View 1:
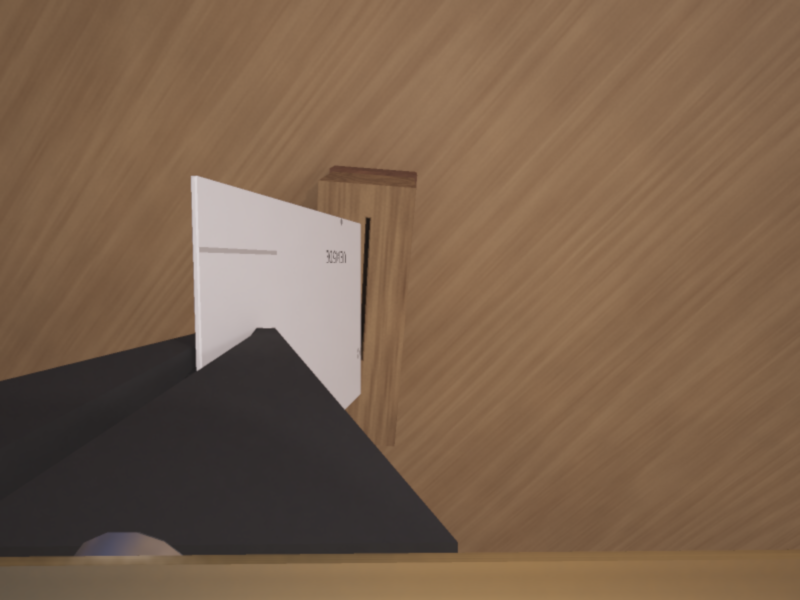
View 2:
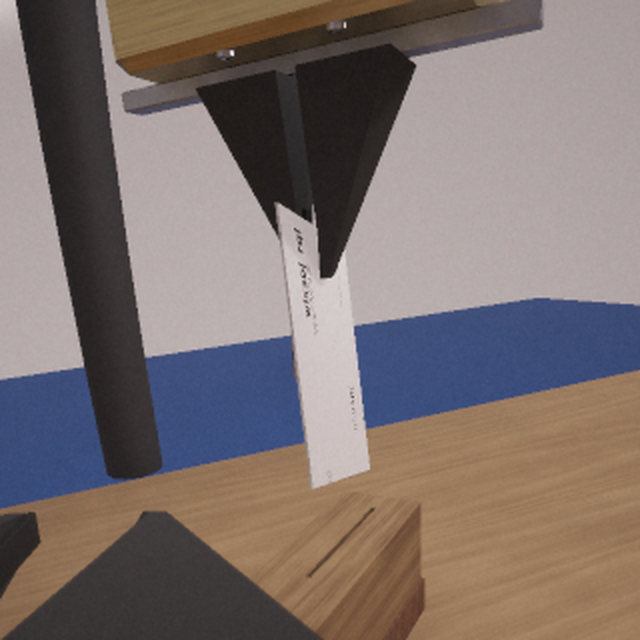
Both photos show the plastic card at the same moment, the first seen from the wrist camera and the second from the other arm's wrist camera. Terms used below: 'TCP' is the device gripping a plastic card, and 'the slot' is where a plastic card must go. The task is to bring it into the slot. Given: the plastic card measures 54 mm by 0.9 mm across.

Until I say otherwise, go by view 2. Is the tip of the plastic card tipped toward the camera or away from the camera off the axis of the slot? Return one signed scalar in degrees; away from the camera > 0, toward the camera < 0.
-18
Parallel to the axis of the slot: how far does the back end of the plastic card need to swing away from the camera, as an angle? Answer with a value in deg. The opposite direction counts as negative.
-18
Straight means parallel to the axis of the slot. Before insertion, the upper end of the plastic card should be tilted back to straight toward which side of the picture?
Right
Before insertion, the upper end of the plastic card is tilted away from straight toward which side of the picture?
Left
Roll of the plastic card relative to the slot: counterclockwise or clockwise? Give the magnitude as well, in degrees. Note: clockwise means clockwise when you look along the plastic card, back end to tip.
counterclockwise, 5 degrees
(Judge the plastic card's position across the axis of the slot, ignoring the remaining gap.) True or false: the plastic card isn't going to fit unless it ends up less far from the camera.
True
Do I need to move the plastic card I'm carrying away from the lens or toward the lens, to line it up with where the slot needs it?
I need to move it toward the lens.
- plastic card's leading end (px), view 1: (359, 309)
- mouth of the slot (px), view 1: (363, 293)
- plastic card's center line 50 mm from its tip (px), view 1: (297, 332)
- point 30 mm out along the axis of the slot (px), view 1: (356, 325)
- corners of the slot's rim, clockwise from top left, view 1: (365, 219), (370, 220), (362, 359), (358, 359)
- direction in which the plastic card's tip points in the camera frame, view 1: [0.18, -0.08, 0.98]
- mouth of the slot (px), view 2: (343, 538)
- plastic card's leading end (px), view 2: (343, 478)
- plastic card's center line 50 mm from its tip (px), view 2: (326, 333)
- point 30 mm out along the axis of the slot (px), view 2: (339, 460)
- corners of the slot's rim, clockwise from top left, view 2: (370, 508), (374, 508), (311, 575), (306, 574)
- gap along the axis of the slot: 22.5 mm
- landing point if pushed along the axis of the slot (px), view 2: (346, 535)
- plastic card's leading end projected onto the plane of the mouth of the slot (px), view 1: (364, 287)
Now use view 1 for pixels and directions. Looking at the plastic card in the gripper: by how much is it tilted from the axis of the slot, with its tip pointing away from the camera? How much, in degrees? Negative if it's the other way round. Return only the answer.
12
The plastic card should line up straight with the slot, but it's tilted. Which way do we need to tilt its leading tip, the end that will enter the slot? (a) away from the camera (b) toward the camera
b
